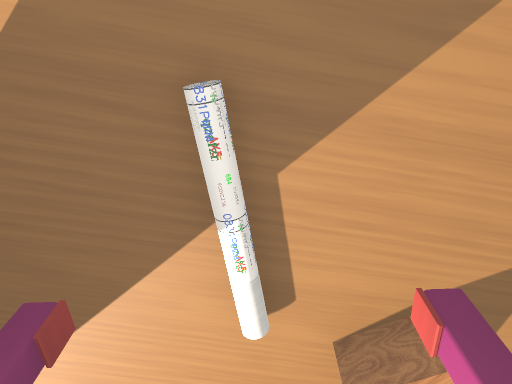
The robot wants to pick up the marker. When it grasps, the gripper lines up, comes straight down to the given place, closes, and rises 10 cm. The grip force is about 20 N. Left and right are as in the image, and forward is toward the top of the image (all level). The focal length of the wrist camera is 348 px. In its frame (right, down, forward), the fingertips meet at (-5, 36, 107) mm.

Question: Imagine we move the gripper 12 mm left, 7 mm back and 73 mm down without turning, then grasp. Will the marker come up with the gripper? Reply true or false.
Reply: true

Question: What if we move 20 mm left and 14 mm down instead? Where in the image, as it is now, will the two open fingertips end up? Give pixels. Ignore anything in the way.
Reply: (33, 283) and (336, 272)

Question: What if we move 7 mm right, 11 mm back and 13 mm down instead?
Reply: (115, 312) and (411, 302)
